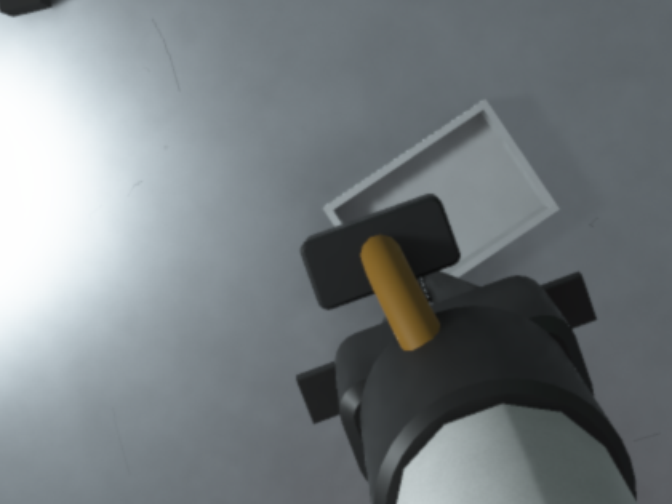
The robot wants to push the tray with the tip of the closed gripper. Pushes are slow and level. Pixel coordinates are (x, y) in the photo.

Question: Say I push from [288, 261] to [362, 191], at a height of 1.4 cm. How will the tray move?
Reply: It slides, and turns clockwise by about 15° (seen from above).
